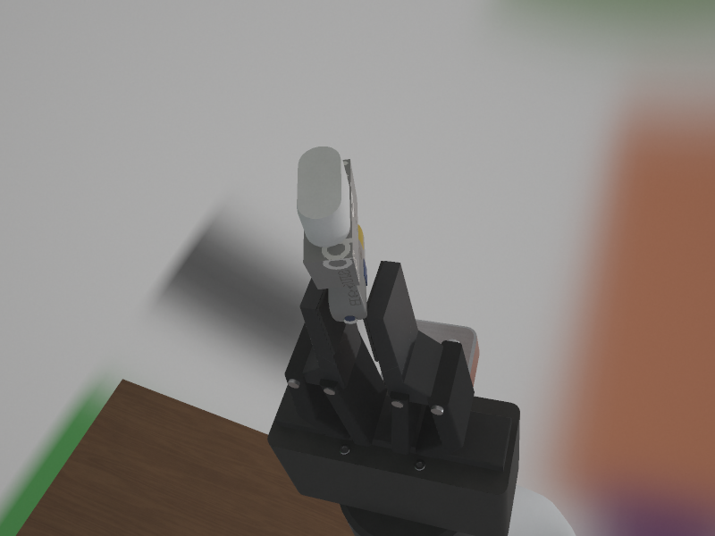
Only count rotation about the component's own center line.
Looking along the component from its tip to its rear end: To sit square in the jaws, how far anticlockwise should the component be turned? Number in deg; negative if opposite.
-17

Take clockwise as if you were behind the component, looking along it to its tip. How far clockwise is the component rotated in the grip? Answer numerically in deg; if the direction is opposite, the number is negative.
17

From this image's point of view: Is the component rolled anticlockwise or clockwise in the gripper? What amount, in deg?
17 deg anticlockwise
